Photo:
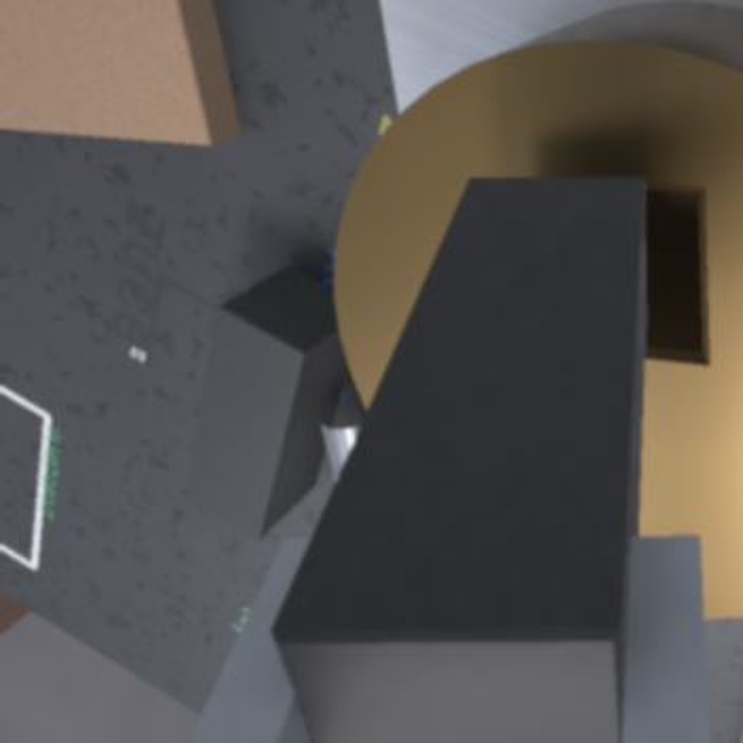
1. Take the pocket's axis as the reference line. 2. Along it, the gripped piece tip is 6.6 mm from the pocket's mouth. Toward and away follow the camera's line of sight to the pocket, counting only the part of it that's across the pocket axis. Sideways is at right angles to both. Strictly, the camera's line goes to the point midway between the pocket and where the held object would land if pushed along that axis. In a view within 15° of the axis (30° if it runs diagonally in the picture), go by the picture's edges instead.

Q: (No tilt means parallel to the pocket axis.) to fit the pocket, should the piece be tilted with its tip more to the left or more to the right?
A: right
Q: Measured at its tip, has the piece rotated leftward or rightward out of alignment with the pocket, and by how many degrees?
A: Leftward, 17°
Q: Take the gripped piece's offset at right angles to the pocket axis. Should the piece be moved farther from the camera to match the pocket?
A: Yes
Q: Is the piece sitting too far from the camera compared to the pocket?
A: No
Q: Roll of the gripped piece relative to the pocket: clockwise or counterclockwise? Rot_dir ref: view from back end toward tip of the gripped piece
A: clockwise
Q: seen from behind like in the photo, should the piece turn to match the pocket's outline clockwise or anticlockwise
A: anticlockwise
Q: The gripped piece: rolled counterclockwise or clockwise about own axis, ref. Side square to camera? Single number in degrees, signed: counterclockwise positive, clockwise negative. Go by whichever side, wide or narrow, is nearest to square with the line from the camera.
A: +13
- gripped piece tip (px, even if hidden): [562, 249]
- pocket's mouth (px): [614, 272]
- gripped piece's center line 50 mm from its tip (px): [519, 465]
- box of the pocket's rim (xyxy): [525, 186, 701, 357]
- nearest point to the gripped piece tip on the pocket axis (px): [601, 288]
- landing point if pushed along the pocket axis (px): [577, 234]
